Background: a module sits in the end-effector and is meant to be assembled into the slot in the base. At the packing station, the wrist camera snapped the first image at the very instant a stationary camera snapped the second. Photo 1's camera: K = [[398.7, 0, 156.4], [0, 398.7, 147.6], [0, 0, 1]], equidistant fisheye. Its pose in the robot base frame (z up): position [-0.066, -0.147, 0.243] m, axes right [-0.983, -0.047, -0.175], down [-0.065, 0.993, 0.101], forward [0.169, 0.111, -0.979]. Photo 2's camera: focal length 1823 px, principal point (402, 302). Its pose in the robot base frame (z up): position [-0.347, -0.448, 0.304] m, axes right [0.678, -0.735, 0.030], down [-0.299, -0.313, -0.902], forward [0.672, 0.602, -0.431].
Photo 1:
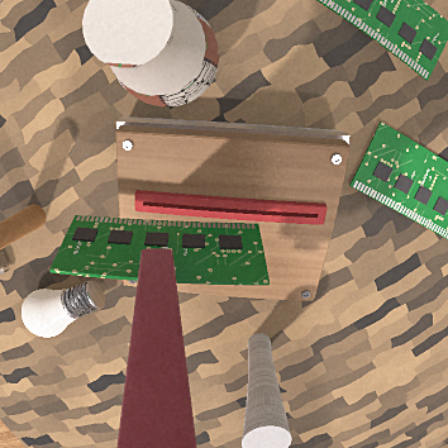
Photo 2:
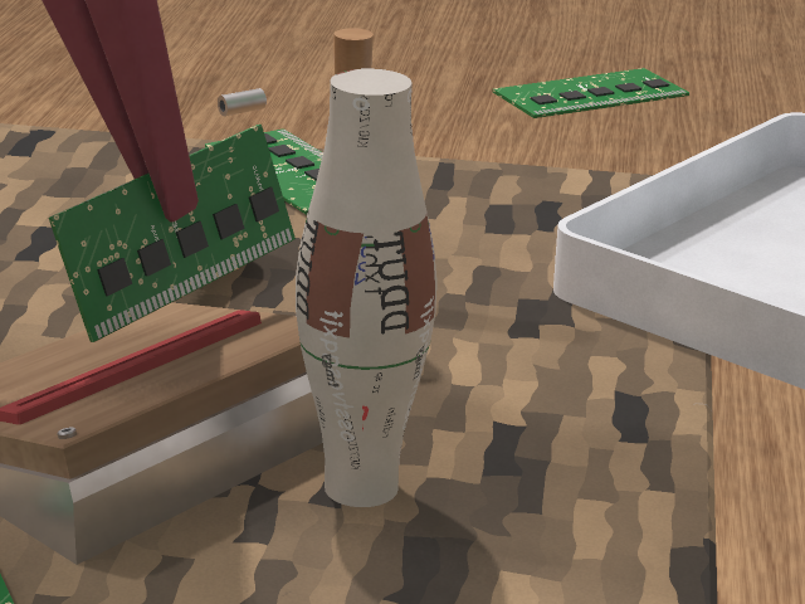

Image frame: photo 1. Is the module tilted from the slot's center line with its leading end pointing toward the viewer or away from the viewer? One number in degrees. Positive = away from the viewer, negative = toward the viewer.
-3

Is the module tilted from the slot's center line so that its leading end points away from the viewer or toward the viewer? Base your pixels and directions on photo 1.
Toward

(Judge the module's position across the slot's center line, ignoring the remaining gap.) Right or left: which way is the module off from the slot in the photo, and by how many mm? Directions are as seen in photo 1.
Left, 26.2 mm

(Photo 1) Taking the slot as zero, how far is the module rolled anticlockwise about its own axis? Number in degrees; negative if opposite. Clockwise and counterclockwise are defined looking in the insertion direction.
0

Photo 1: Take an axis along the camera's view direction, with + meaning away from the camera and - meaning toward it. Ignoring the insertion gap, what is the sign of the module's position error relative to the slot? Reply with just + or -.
+

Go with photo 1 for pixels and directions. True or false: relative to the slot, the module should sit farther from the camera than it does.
False

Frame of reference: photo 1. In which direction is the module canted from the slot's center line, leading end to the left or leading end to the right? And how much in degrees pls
Left, 5°

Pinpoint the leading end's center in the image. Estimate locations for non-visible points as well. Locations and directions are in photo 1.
(165, 221)

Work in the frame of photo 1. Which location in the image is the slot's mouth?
(230, 210)

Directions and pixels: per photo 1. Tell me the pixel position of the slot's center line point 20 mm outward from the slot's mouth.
(229, 236)

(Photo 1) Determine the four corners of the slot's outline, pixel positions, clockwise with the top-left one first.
(145, 201), (315, 213), (314, 217), (145, 205)

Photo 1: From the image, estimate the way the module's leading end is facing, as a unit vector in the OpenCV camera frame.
[0.10, -0.42, 0.90]

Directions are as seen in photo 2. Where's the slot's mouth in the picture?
(134, 357)

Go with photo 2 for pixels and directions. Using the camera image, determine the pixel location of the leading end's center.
(197, 288)

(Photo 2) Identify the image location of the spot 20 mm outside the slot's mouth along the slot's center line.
(119, 286)

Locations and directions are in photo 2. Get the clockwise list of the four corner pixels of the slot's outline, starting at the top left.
(19, 403), (234, 315), (239, 315), (24, 404)

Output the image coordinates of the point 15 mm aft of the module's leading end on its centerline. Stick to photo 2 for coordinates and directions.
(181, 237)

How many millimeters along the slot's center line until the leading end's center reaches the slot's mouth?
11.3 mm

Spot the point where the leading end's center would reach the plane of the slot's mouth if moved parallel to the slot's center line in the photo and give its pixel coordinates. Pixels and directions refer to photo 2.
(205, 327)

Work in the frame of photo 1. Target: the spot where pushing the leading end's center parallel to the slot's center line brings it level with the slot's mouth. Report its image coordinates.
(169, 208)

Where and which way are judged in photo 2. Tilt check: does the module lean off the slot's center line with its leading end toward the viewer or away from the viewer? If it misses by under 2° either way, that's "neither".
neither
